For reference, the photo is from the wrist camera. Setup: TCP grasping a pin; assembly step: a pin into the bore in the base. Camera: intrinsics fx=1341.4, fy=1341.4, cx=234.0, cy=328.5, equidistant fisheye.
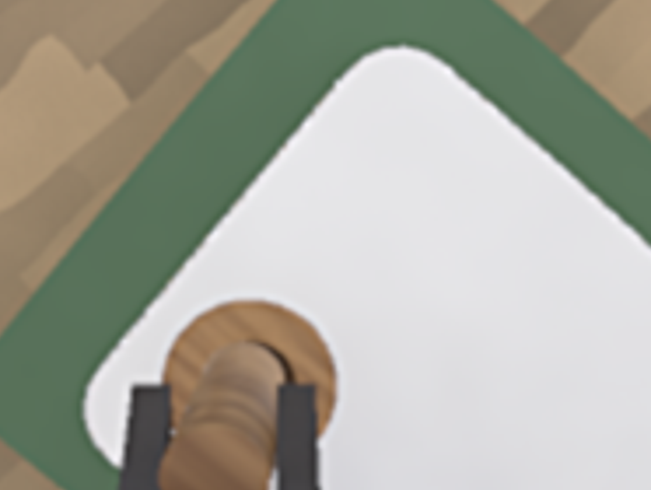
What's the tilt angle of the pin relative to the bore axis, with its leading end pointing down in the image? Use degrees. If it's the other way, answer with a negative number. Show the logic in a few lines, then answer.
Leading end at (242, 383)
50 mm back along its center line: (216, 476)
If it were straight, that would be at (227, 467)
The difference has a component of 8.7 px down in the image
At about 8.76 px/mm, that's 8.7 / 8.76 = 1.0 mm
Its tail end leans asin(1.0 / 50) = 1° that way, so its leading end points up in the image
=> -1
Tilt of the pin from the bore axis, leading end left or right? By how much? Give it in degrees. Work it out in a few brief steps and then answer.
Leading end at (242, 383)
50 mm back along its center line: (216, 476)
If it were straight, that would be at (227, 467)
The difference has a component of 11.3 px left
At about 9.06 px/mm, that's 11.3 / 9.06 = 1.2 mm
Its tail end leans asin(1.2 / 50) = 1° that way, so its leading end points right
=> right, 1°
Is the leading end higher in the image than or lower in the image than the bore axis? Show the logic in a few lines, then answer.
Leading end at (242, 383), bore at (249, 388)
Gap along the axis ≈ 18.4 mm
Pushed straight in, it lands at (246, 361)
Its miss has a component of 26.6 px up in the image
Scale that way ≈ 6.13 px/mm
Offset = 26.6 / 6.13 = 4.3 mm
=> higher
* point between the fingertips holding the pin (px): (224, 422)
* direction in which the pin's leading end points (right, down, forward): [0.06, -0.17, 0.98]
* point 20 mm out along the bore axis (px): (245, 414)
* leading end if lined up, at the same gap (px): (245, 412)
